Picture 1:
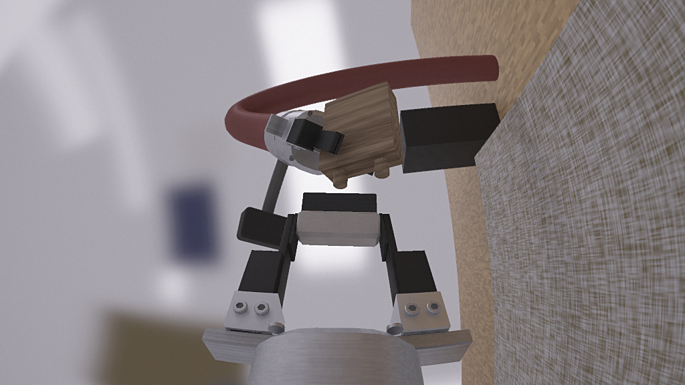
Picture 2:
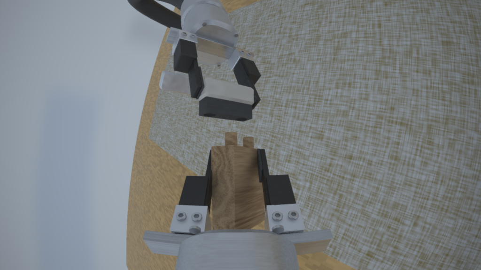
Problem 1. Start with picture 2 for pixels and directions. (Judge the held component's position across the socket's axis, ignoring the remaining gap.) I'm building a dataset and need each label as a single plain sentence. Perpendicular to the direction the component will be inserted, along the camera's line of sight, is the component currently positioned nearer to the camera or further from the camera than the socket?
It is positioned further from the camera.
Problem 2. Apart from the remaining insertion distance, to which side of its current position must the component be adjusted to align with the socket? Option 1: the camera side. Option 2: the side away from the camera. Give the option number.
1
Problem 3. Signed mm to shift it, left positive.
10 mm
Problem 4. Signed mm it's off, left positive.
-10 mm
